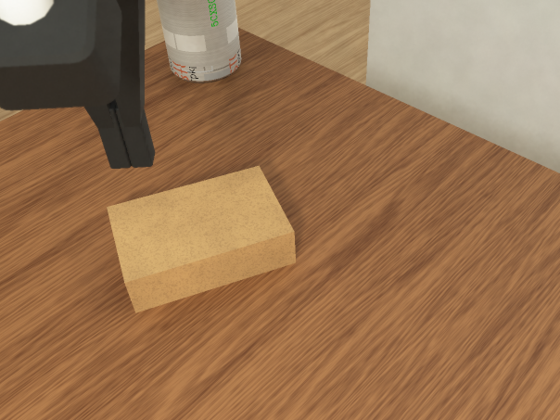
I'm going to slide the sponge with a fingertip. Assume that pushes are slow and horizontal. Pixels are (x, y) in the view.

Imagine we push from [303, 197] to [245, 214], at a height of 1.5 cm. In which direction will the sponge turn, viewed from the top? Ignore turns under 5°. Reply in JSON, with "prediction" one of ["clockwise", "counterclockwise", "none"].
{"prediction": "none"}
